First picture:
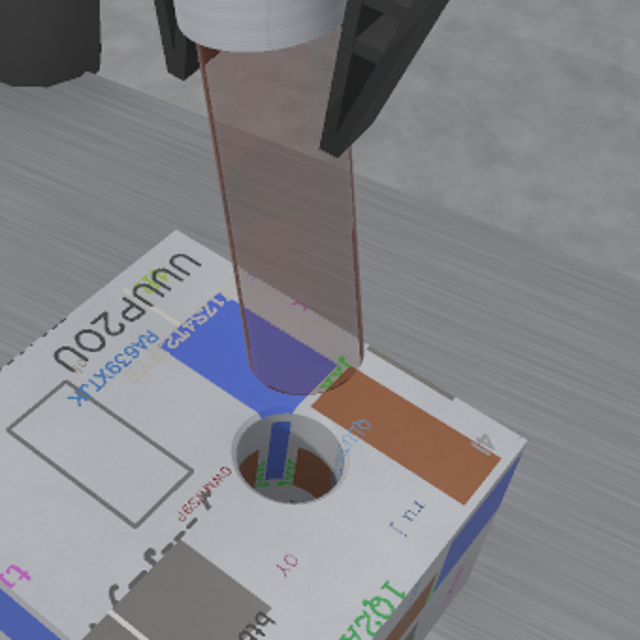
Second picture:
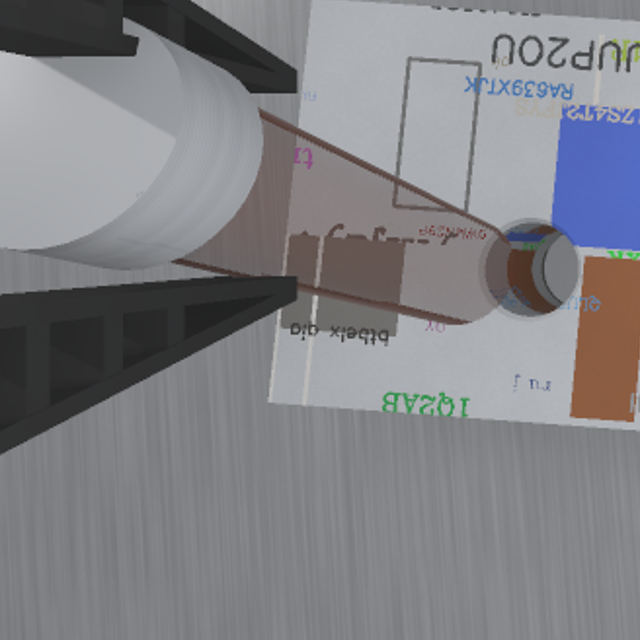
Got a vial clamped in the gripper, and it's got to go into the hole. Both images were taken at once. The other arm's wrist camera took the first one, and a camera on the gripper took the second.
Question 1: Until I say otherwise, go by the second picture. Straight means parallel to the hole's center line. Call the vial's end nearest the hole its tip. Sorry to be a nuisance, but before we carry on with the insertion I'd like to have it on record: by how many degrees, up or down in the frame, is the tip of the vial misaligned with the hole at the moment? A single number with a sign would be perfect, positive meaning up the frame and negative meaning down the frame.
-11°

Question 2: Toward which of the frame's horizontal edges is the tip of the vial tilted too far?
Toward the bottom edge
